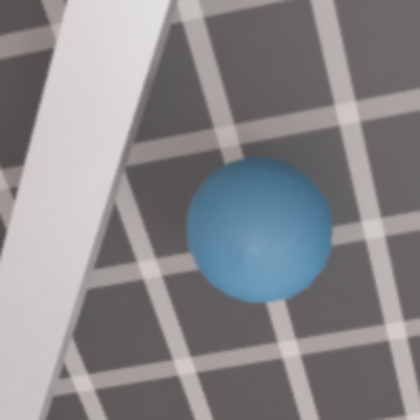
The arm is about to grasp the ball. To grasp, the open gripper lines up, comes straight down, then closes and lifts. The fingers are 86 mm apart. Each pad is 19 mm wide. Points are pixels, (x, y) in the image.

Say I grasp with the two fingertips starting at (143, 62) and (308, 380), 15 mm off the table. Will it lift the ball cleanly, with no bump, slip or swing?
Yes
